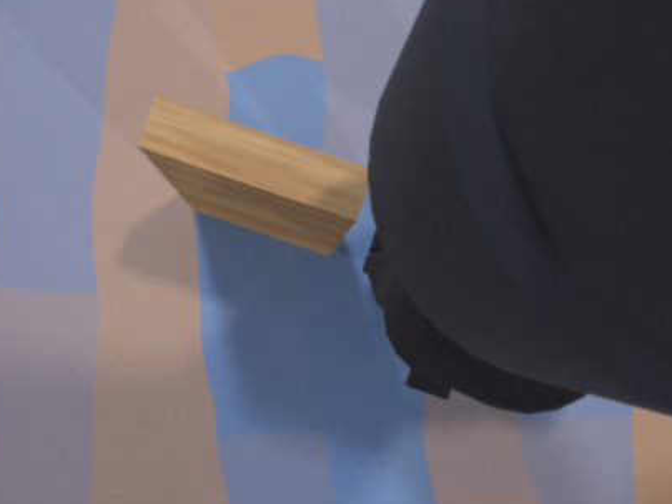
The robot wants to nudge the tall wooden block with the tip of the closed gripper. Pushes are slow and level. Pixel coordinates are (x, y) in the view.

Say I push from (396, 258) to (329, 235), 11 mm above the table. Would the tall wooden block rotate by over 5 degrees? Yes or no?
No
